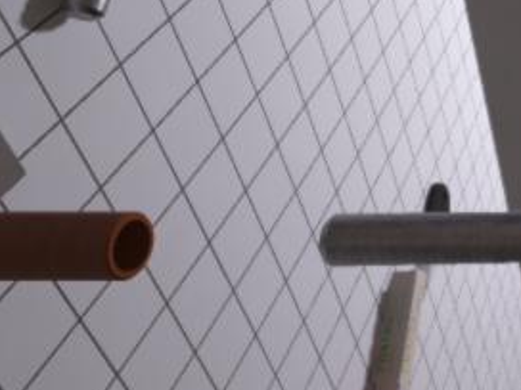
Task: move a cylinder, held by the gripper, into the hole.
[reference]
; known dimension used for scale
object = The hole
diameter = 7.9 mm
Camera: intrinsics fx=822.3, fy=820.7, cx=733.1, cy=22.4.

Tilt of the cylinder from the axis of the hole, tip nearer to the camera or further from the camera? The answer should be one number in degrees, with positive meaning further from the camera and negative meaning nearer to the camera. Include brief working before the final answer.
If it were straight, the cylinder would be seen about 64° from end-on
It's seen about 73° from end-on
Its back end leans 73 - 64 = 9° further from the camera, so its tip points nearer to the camera
Final answer: -9

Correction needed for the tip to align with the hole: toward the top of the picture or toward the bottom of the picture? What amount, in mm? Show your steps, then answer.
Tip at (325, 239), hole at (132, 245)
Gap along the axis ≈ 33.4 mm
Pushed straight in, it lands at (95, 239)
Its miss has a component of 5.9 px toward the top of the picture
Scale that way ≈ 7.03 px/mm
Offset = 5.9 / 7.03 = 0.8 mm
Final answer: 0.8 mm down

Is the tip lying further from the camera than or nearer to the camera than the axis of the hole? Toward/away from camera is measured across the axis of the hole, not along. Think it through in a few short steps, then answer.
Tip at (325, 239), hole at (132, 245)
Gap along the axis ≈ 33.4 mm
Pushed straight in, it lands at (95, 239)
Its miss has a component of 37.8 px nearer to the camera
Scale that way ≈ 4.86 px/mm
Offset = 37.8 / 4.86 = 7.8 mm
Final answer: Nearer
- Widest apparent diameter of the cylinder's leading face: 37 px
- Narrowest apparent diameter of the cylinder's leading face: 11 px
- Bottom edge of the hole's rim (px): (127, 272)
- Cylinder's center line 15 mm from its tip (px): (433, 238)
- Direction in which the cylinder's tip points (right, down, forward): [-0.99, -0.03, -0.16]
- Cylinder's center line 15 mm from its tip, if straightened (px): (428, 239)
